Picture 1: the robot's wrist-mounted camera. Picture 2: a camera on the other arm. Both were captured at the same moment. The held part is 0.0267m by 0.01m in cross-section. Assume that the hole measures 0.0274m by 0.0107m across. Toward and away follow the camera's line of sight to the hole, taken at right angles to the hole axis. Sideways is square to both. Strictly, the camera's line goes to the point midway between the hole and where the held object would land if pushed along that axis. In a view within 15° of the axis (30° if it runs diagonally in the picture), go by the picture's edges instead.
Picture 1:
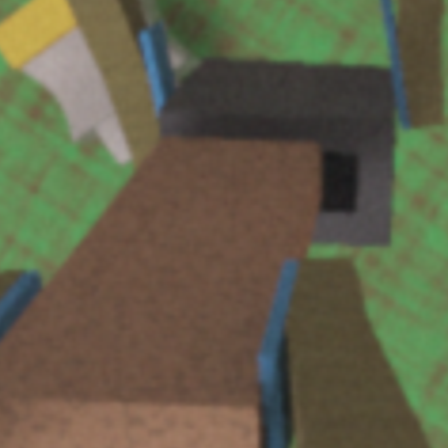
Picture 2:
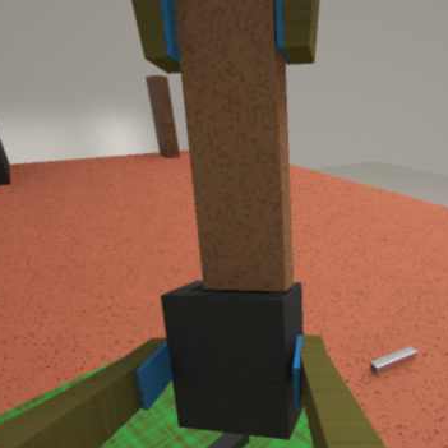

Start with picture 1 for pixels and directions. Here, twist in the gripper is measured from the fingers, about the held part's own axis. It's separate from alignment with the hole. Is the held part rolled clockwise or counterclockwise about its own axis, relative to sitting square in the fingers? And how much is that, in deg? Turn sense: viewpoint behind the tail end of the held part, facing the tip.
clockwise, 5°

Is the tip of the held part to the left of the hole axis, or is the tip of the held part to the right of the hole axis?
left
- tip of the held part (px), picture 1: (241, 169)
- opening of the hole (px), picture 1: (277, 180)
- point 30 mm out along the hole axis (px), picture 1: (255, 241)
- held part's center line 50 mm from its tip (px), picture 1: (187, 282)
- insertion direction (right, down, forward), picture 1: [-0.01, -0.30, 0.95]
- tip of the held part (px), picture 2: (249, 286)
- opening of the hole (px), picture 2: (234, 288)
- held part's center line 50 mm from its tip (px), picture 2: (236, 111)
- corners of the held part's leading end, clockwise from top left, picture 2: (202, 289), (217, 282), (294, 283), (285, 291)
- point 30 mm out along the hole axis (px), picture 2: (226, 191)
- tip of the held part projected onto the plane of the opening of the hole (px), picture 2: (249, 290)
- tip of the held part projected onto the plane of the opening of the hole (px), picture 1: (241, 167)
